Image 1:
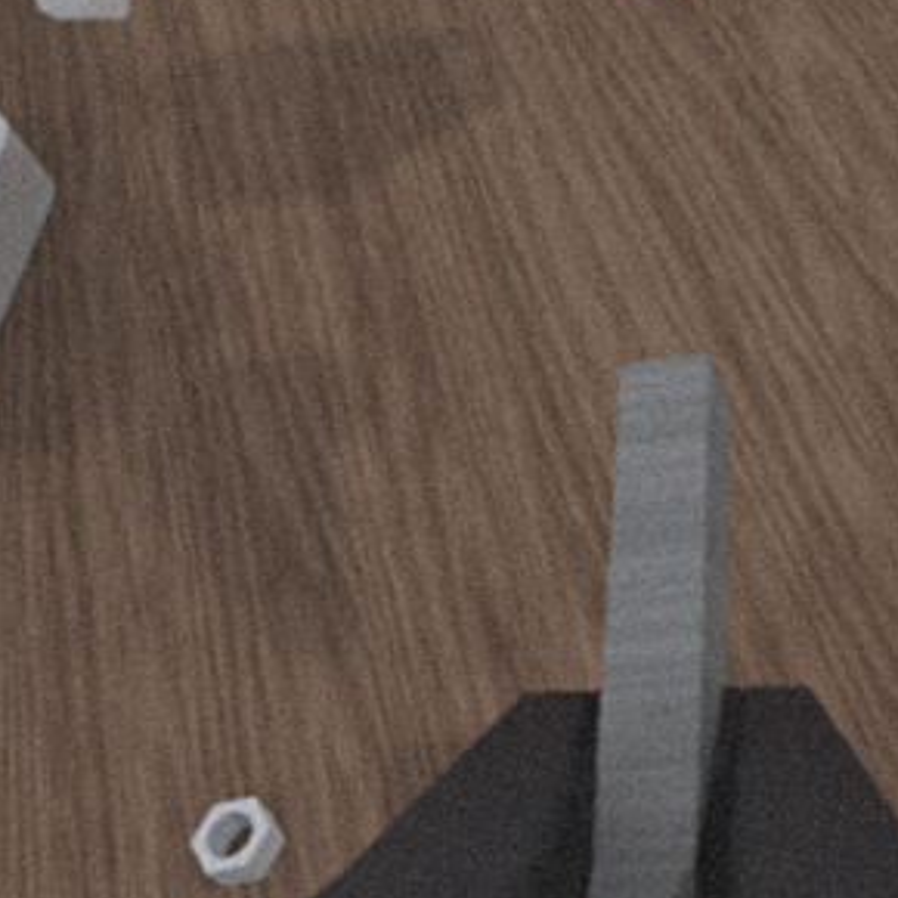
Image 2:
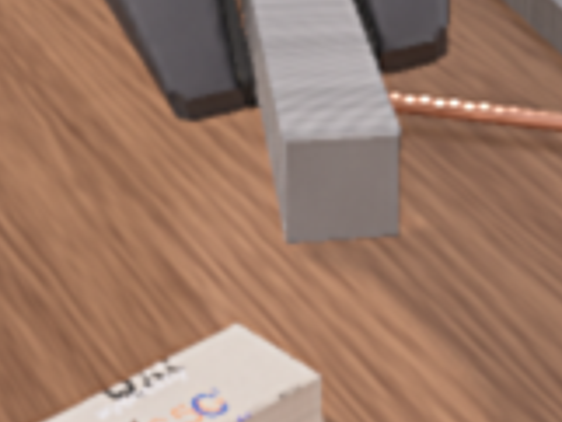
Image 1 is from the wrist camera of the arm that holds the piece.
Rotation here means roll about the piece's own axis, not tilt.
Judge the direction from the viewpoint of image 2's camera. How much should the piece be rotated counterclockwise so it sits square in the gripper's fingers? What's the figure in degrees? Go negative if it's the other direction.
+11
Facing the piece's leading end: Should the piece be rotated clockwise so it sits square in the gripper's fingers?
no
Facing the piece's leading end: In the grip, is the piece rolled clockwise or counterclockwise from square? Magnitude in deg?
clockwise, 11°
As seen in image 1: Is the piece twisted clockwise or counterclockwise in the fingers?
counterclockwise
